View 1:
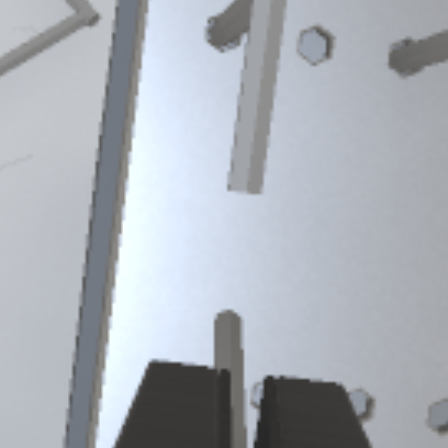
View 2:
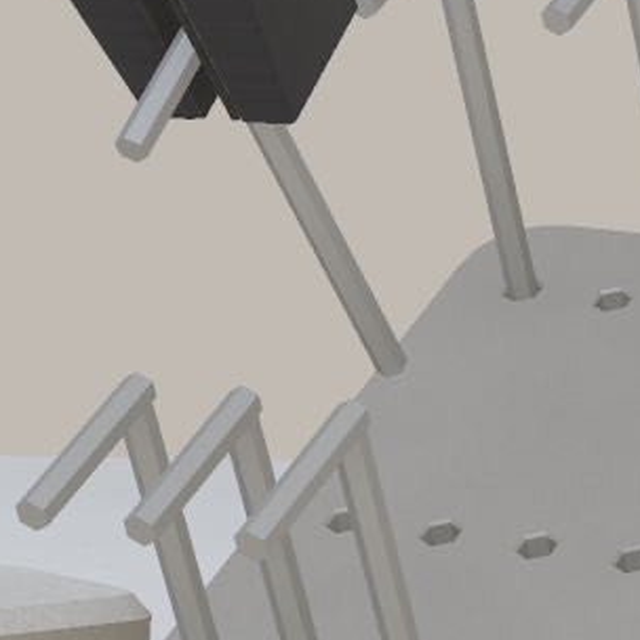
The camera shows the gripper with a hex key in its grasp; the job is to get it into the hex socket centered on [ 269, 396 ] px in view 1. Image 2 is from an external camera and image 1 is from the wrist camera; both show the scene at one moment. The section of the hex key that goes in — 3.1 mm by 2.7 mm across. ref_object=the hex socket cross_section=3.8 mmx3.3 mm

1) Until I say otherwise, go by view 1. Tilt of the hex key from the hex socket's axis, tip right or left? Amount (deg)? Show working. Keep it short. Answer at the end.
Tip at x=227, y=322
10 mm back along its center line: x=228, y=356
If it were straight, that would be at x=236, y=333
The difference has a component of 8.3 px left
At about 10.22 px/mm, that's 8.3 / 10.22 = 0.8 mm
Its rear end leans asin(0.8 / 10) = 5° that way, so its tip points right
So: 5 deg right
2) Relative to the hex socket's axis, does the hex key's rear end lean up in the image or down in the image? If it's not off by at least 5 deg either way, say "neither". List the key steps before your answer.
Tip at x=227, y=322
10 mm back along its center line: x=228, y=356
If it were straight, that would be at x=236, y=333
The difference has a component of 23.7 px down in the image
At about 10.19 px/mm, that's 23.7 / 10.19 = 2.3 mm
Its rear end leans asin(2.3 / 10) = 13° that way, so its tip points up in the image
So: down
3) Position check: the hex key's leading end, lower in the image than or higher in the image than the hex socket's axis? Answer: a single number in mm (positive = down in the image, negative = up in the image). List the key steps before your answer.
Tip at x=227, y=322, hex socket at x=269, y=396
Gap along the axis ≈ 11.9 mm
Pushed straight in, it lands at x=218, y=311
Its miss has a component of 86.5 px up in the image
Scale that way ≈ 8.88 px/mm
Offset = 86.5 / 8.88 = 9.7 mm
So: -9.7
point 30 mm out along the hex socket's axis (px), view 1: x=305, y=445
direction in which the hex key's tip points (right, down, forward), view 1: [-0.02, -0.36, 0.93]
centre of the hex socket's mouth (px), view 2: x=440, y=532
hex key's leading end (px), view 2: x=392, y=366
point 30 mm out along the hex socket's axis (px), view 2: x=376, y=268
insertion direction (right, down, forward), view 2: [0.16, 0.82, 0.55]
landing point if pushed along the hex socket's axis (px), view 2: x=417, y=468
